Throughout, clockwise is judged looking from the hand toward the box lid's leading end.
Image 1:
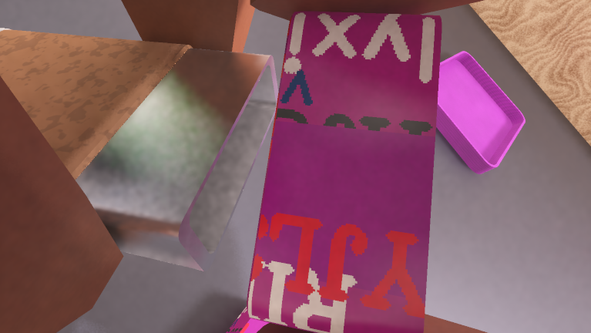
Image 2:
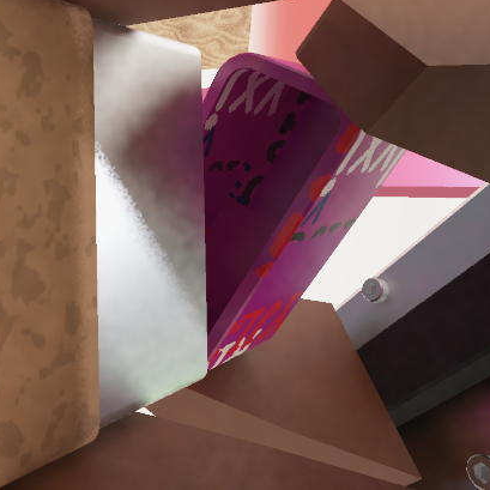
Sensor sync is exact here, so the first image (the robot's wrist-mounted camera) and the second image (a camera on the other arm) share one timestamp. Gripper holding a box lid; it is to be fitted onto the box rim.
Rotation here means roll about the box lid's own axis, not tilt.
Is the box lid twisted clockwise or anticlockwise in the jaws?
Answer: clockwise
